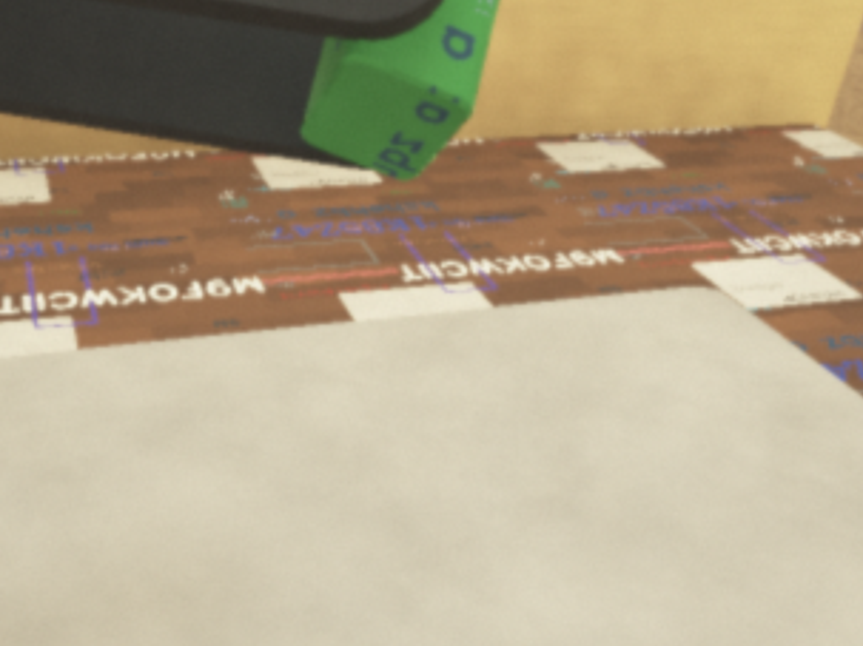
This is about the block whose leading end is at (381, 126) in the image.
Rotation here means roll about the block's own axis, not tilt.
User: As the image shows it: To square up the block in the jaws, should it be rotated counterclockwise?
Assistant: yes
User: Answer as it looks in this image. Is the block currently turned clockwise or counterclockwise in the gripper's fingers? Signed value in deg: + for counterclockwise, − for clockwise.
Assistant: -20
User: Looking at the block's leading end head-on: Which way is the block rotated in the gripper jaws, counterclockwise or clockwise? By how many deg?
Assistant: 20° clockwise
